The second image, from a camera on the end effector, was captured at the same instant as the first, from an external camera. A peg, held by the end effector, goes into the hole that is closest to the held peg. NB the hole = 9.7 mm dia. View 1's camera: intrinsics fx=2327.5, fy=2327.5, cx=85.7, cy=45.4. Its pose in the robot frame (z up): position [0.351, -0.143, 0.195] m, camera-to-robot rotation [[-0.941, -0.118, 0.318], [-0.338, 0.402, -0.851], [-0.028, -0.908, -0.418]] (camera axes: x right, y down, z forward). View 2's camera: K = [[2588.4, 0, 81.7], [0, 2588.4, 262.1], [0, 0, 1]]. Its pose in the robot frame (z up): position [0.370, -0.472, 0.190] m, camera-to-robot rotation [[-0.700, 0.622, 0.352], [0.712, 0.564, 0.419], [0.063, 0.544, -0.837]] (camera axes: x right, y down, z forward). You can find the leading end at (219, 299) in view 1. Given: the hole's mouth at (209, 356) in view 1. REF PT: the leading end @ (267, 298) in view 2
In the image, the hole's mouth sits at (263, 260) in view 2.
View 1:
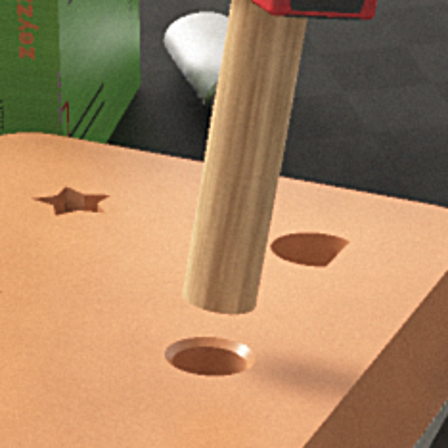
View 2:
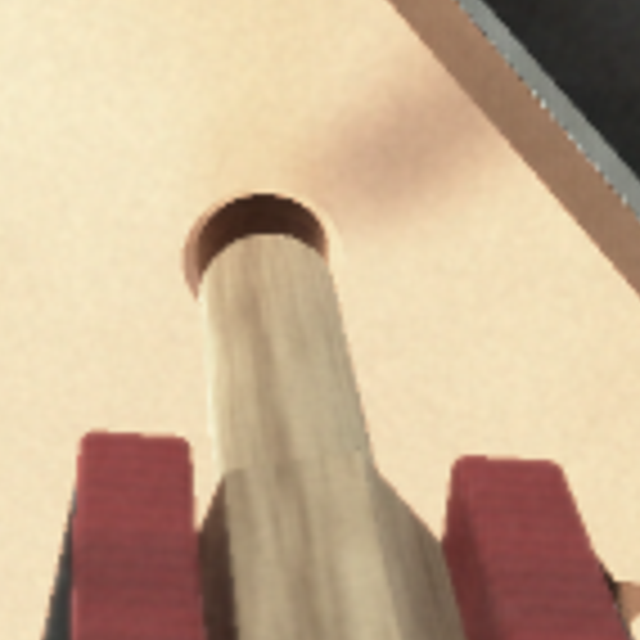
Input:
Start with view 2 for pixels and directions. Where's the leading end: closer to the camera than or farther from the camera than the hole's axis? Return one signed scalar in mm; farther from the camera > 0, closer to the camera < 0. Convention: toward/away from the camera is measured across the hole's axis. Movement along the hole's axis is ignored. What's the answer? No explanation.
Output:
-0.9

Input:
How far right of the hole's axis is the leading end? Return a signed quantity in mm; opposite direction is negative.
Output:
0.1
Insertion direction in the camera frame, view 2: [0.02, -0.46, 0.89]

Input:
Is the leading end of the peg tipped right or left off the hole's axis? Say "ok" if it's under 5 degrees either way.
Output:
ok
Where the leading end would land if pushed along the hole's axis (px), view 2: (263, 248)
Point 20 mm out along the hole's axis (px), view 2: (274, 400)
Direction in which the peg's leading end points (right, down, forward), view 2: [0.01, -0.34, 0.94]
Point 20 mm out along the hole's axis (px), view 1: (216, 210)

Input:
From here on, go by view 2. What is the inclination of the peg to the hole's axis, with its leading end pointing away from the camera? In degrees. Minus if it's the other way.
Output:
7

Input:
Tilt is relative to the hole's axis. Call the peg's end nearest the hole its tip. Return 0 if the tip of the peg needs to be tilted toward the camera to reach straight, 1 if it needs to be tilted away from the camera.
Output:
0
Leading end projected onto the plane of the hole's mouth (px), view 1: (216, 354)
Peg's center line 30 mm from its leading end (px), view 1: (258, 74)
